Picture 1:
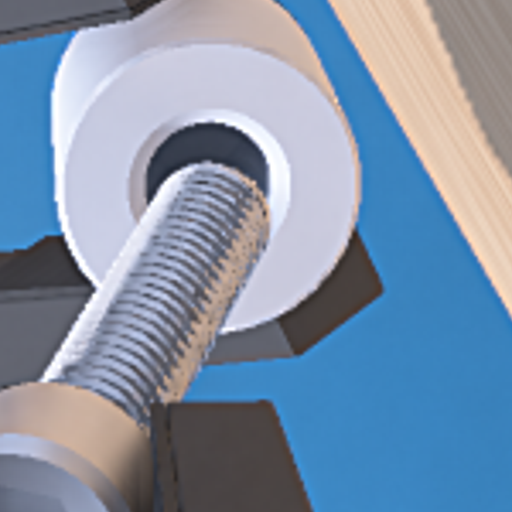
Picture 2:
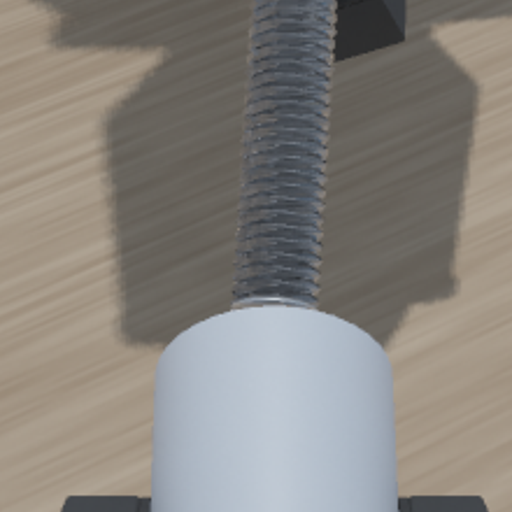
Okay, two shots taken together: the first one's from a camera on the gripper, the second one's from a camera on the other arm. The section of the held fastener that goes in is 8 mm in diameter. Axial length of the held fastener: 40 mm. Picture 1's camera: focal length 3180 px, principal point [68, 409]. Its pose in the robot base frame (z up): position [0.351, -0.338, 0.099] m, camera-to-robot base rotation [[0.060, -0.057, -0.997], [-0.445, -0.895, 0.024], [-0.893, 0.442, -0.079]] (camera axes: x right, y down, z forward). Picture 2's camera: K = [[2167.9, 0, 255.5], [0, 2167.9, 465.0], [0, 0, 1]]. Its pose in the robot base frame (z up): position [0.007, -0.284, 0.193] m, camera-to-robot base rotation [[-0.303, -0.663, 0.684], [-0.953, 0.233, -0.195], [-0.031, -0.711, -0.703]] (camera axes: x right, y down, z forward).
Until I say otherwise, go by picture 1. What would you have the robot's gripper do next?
Tilt the held fastener's tail end 18° right and 13° toward the top of the picture, pivoting on its tip. Then push it straight in.
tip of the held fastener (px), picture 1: [215, 214]
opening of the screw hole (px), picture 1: [209, 188]
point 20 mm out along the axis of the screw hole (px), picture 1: [229, 265]
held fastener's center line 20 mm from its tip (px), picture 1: [129, 361]
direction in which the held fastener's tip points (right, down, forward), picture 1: [0.30, -0.49, 0.82]
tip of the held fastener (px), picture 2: [274, 315]
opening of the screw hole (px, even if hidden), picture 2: [273, 377]
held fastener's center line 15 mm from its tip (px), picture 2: [284, 153]
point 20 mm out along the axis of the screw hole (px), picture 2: [272, 201]
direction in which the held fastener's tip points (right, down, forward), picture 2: [-0.06, 0.98, -0.21]
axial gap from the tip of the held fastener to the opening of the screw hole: 7 mm
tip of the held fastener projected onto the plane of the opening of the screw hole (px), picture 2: [274, 376]
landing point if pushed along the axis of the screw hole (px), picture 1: [209, 190]
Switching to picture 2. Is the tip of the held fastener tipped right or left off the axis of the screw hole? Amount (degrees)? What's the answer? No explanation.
4° left
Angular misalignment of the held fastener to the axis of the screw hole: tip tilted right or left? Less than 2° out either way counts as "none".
left
